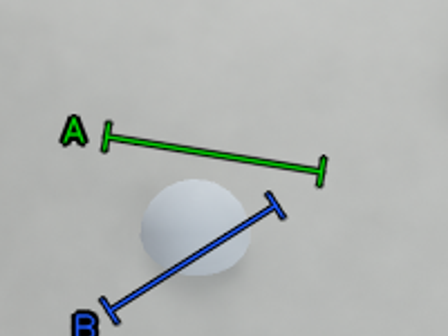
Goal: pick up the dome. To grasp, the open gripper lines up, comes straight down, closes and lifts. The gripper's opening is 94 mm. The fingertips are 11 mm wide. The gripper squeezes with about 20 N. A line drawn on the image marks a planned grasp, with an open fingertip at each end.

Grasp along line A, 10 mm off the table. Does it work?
No
